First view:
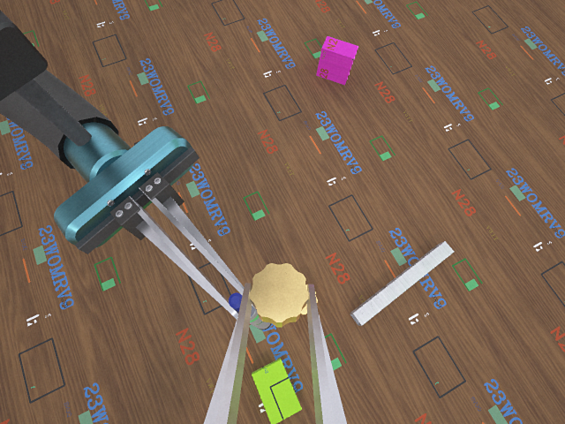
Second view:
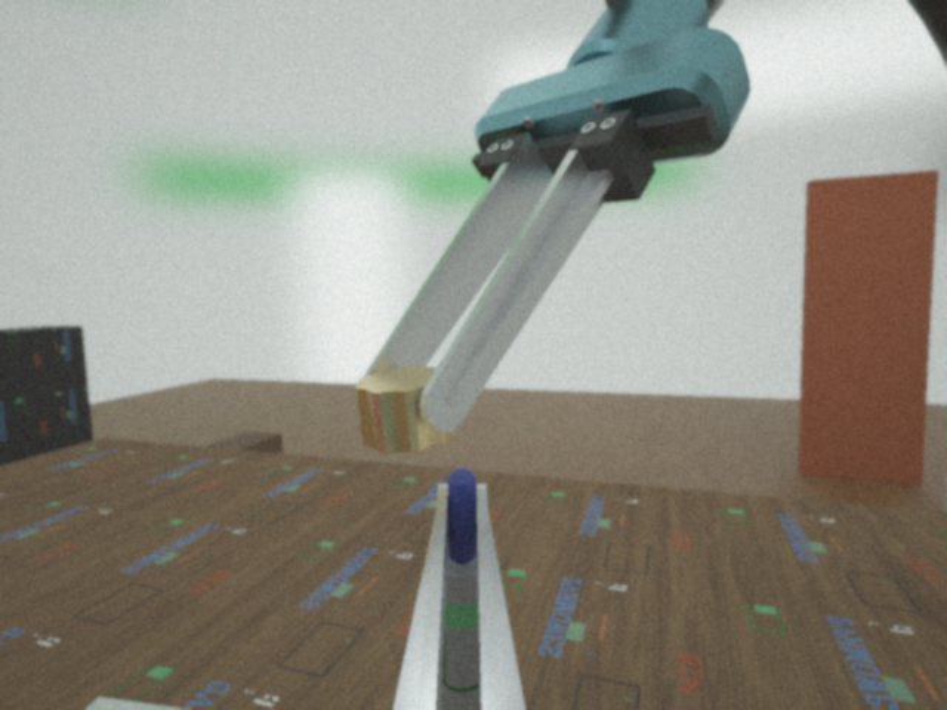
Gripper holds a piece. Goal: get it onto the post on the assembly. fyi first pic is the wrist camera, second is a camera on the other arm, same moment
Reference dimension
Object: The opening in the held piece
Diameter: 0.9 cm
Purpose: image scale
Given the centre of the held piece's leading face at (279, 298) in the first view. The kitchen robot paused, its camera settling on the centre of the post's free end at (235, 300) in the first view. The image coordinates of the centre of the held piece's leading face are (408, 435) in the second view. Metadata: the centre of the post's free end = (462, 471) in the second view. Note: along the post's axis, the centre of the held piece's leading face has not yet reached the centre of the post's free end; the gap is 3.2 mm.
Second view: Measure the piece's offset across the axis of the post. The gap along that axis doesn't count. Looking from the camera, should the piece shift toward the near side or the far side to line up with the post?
Near side
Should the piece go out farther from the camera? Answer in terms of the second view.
No
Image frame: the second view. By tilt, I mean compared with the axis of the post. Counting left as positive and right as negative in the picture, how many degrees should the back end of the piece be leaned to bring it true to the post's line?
-5°
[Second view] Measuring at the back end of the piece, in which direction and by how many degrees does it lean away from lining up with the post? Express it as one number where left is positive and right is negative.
+5°
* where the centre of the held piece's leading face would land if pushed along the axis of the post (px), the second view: (408, 444)
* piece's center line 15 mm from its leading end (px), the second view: (403, 391)
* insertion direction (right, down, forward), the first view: [0.09, 0.41, 0.91]
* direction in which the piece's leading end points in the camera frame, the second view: [0.09, 0.97, 0.21]
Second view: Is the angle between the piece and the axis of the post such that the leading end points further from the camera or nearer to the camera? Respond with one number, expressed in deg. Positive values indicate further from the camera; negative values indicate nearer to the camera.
-2
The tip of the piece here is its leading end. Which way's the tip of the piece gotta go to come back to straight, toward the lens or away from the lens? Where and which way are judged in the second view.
Away
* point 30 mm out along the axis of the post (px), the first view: (222, 290)
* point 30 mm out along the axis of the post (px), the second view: (462, 373)
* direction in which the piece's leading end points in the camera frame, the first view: [0.01, 0.45, 0.89]
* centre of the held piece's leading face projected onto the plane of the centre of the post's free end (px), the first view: (279, 299)
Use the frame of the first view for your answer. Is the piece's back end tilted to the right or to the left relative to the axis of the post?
right
